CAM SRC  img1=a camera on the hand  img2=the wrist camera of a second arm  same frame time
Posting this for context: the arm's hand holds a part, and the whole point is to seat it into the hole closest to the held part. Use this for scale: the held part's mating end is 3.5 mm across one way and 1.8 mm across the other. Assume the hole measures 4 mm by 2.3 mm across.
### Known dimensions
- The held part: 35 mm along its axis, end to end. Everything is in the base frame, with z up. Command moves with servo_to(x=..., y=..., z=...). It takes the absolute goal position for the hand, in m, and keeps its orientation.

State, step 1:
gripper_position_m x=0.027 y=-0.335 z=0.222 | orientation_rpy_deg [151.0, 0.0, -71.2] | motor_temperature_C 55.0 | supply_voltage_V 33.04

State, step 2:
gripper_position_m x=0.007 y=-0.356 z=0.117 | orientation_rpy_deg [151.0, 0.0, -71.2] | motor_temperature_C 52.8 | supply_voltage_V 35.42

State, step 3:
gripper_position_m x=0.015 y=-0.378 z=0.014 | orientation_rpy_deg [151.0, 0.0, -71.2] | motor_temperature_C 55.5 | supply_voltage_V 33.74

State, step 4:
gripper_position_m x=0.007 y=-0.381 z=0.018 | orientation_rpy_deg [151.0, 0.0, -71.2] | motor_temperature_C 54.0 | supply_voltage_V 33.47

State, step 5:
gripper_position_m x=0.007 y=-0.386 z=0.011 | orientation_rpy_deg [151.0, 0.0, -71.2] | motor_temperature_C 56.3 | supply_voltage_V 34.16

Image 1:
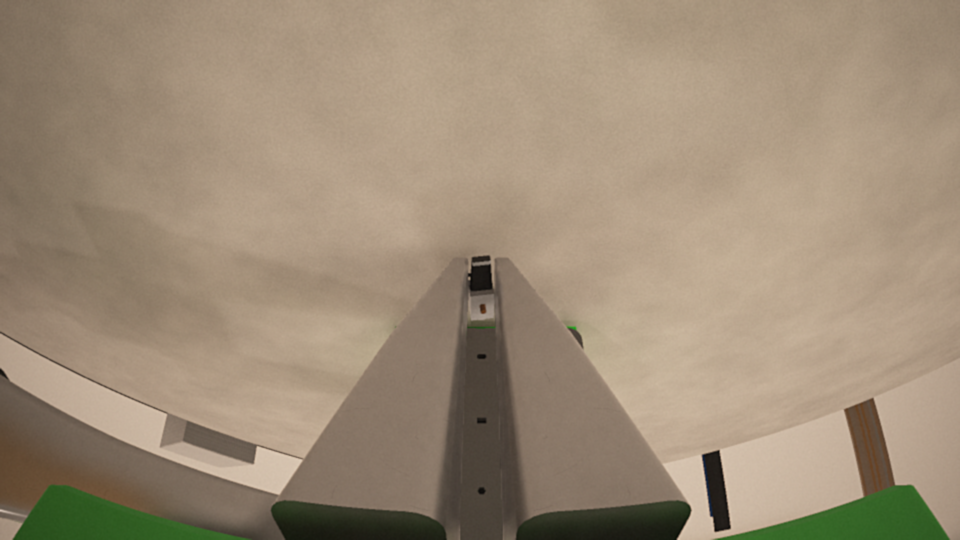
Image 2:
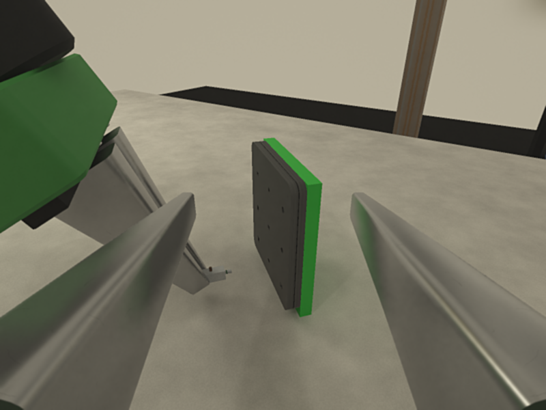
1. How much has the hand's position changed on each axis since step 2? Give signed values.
x=0.000 y=-0.030 z=-0.106
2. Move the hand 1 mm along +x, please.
servo_to(x=0.008, y=-0.386, z=0.011)
